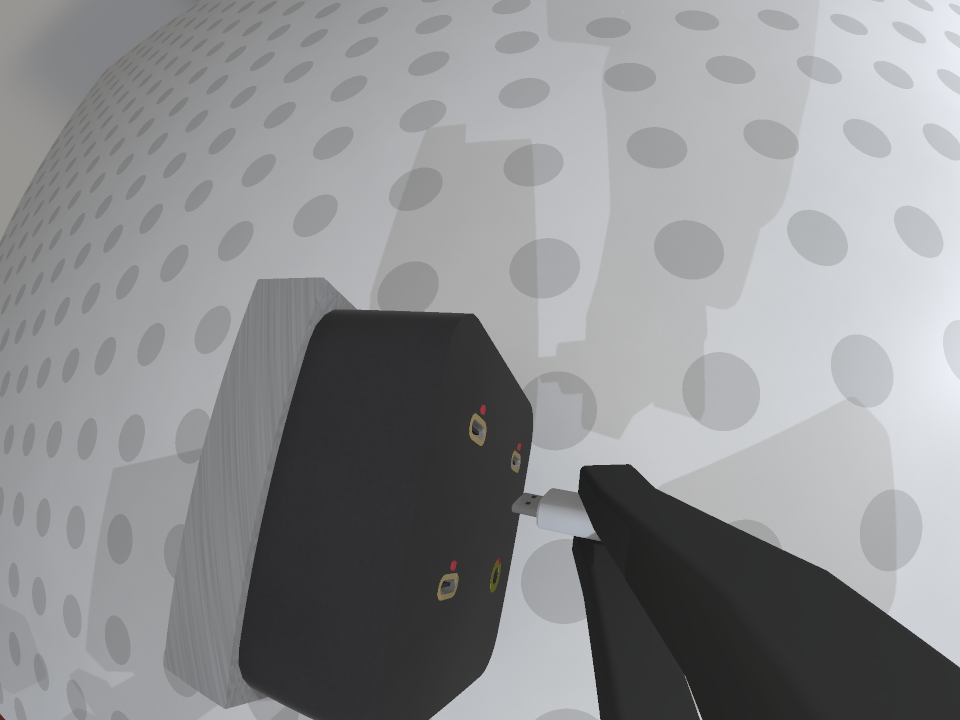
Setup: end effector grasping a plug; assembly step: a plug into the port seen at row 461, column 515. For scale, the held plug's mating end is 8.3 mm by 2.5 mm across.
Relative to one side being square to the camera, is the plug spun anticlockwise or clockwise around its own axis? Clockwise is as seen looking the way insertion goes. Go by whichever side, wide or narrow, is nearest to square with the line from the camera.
anticlockwise
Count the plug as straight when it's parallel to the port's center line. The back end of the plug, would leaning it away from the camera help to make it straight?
Yes
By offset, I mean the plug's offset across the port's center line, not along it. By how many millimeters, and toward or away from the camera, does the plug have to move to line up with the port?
10.3 mm away from the camera.
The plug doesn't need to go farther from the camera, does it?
Yes, it does.
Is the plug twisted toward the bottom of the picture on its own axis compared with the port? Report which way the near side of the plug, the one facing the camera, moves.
yes
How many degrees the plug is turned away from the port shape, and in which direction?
32° counterclockwise
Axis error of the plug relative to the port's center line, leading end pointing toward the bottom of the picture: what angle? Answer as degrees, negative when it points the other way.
-3
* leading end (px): (518, 501)
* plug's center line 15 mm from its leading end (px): (576, 513)
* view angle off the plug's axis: 69°
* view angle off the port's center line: 77°
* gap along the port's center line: 4.4 mm
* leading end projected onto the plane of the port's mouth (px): (500, 499)
